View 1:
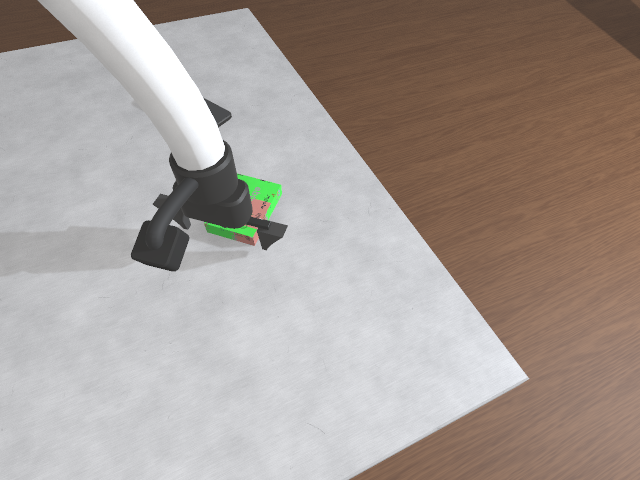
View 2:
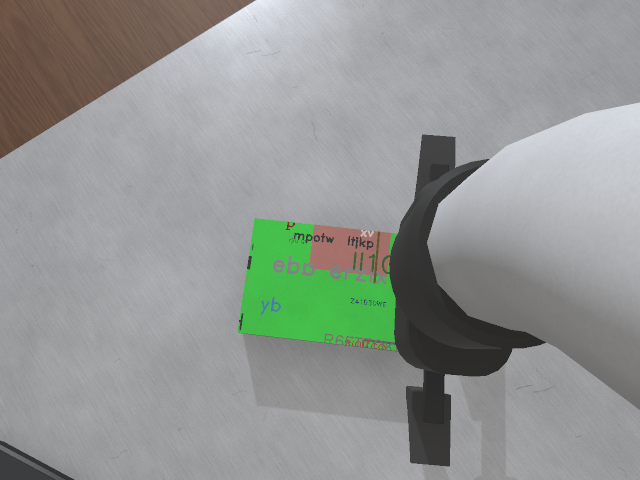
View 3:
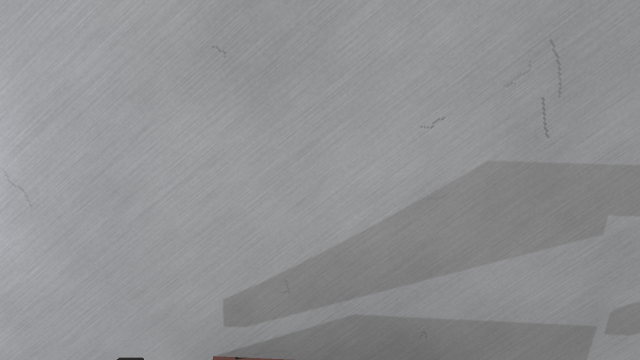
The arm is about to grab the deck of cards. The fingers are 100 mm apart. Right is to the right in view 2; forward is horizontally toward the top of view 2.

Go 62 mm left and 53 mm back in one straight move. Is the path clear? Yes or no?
No
